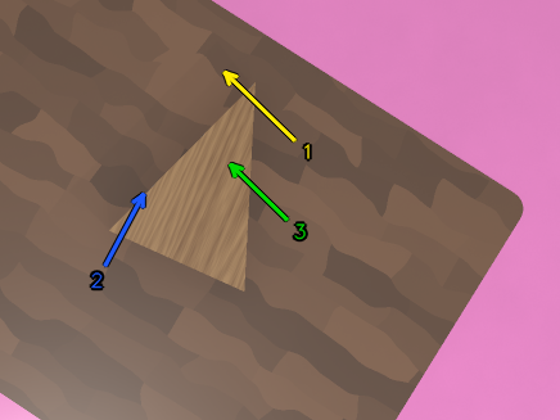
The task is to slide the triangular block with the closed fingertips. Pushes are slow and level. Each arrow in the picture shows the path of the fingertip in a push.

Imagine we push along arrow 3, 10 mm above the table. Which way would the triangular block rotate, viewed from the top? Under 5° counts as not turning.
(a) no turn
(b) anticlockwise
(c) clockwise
b
